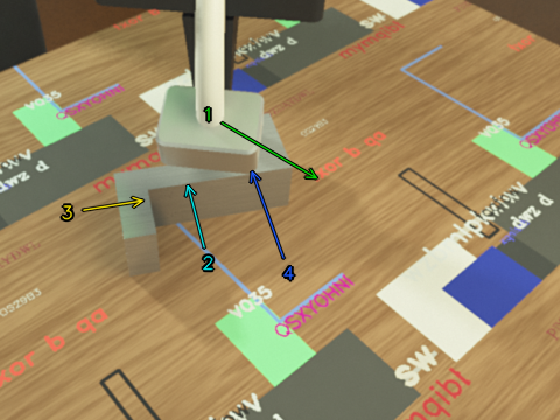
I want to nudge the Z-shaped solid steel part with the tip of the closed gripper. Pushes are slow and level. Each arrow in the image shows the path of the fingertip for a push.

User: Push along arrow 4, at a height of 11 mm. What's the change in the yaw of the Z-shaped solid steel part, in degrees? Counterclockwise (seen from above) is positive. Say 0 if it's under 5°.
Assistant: 24
